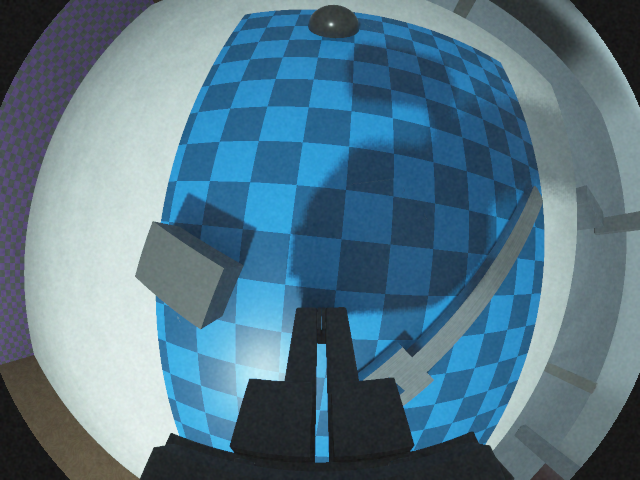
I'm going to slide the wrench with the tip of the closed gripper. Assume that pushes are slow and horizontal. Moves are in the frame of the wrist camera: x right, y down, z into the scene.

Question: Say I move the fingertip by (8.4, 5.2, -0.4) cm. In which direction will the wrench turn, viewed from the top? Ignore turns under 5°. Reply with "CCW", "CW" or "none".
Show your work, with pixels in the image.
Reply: The push goes from (321, 315) to (441, 374).
In the image, it goes mostly right.
The center of mass is at (474, 298).
The push's line passes below the center of mass.
Pushing right, below the center of mass, turns it counterclockwise.
Answer: CCW
